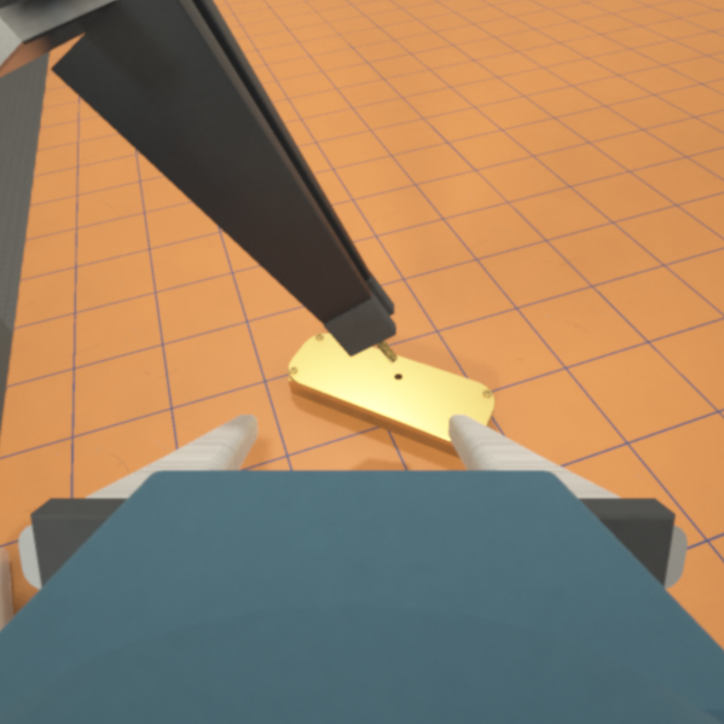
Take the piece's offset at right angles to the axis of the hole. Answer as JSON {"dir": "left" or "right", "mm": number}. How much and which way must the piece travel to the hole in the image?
{"dir": "right", "mm": 2.1}
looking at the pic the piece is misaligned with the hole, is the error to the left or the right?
to the left
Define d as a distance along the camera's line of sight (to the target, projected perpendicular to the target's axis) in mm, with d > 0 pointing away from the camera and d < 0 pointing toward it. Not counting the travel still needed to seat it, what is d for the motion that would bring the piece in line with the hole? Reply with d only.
19.8
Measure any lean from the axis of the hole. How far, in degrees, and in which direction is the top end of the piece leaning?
30.0° to the left
